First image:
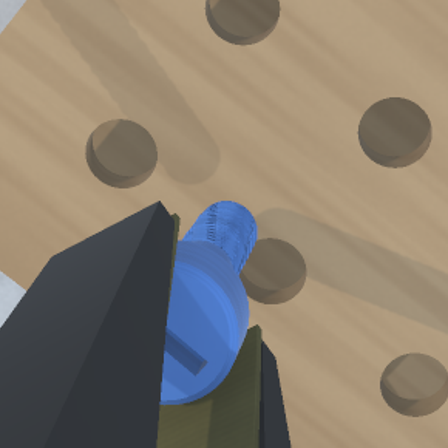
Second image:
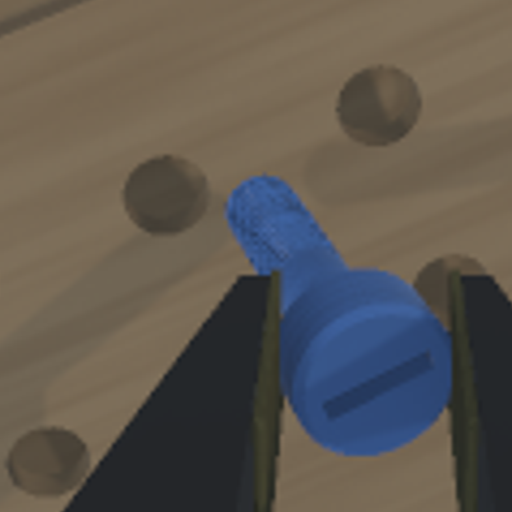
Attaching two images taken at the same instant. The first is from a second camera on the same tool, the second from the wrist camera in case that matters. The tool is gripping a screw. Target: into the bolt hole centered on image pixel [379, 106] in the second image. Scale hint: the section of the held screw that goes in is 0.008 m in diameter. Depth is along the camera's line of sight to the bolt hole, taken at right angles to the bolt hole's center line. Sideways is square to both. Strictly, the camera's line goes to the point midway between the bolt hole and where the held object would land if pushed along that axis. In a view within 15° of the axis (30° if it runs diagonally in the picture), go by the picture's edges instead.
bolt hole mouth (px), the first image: (121, 154)
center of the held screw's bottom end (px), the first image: (227, 229)
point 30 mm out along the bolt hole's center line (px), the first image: (73, 237)
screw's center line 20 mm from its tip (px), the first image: (198, 276)
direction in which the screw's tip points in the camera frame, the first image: [0.12, -0.17, 0.98]
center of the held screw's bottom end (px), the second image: (260, 207)
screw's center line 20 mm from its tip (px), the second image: (313, 287)
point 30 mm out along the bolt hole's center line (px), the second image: (445, 219)
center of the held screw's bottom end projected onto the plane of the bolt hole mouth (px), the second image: (252, 186)
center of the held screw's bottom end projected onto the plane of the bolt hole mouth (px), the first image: (231, 213)

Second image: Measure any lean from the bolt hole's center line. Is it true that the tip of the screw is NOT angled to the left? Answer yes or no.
no

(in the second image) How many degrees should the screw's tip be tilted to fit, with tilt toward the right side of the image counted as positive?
6°

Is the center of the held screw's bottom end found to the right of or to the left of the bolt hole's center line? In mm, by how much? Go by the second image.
16 mm left

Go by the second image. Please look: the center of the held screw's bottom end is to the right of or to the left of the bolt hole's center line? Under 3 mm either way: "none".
left

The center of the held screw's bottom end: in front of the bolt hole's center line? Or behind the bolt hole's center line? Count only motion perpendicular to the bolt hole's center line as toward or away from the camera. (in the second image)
behind
